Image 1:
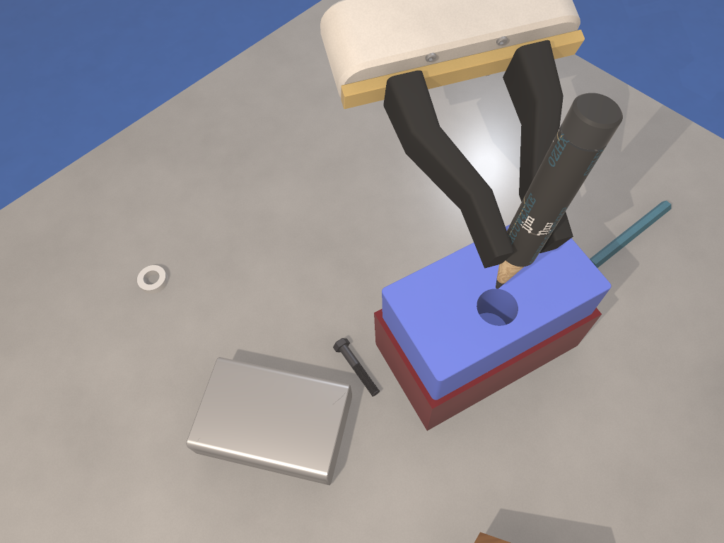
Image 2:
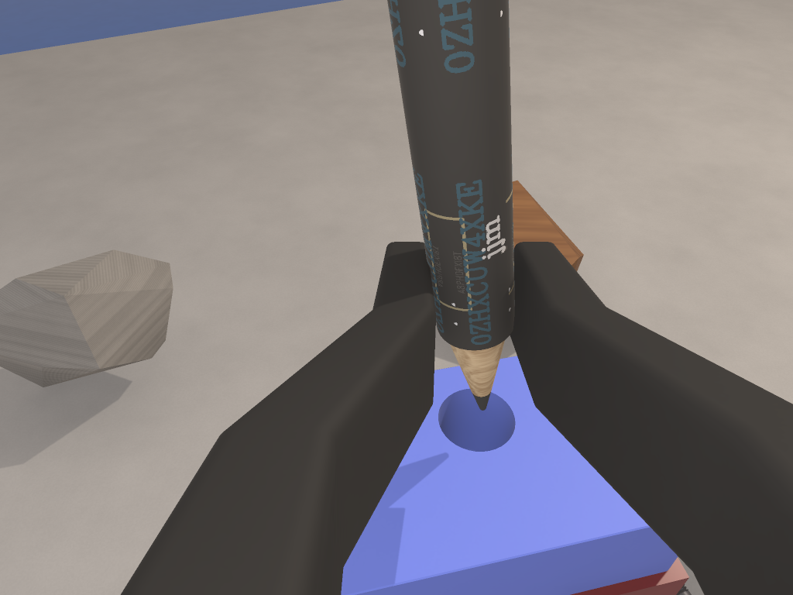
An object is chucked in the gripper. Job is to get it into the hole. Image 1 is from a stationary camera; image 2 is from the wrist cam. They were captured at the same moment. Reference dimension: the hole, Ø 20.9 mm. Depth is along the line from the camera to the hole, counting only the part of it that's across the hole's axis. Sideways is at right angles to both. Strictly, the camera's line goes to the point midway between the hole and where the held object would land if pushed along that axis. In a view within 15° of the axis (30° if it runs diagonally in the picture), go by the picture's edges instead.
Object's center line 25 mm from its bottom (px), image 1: (513, 259)
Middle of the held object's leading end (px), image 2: (482, 407)
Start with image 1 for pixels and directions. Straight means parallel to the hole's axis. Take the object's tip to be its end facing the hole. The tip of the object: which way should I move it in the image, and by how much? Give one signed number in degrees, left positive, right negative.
-6°
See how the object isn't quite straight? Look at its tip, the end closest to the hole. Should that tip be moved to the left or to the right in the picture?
Right
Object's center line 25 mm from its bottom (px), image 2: (477, 342)
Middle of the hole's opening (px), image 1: (497, 306)
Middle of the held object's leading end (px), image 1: (497, 287)
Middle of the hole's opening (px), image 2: (476, 418)
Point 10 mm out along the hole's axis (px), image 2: (480, 395)
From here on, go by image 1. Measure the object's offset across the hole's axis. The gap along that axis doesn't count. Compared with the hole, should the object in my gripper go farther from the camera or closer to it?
It should go closer to the camera.
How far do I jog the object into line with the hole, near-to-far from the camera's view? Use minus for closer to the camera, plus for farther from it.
-4.1 mm
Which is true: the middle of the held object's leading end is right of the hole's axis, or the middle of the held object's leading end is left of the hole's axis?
Left
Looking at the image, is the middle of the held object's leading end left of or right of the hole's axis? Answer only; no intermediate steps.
Left
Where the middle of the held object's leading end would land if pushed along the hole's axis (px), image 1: (493, 297)
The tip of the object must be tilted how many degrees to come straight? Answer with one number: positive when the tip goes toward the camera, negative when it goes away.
-7°
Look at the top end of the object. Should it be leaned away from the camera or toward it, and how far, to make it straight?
Toward the camera, 7 degrees
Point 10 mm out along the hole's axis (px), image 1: (500, 298)
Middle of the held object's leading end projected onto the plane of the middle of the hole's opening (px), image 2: (478, 435)
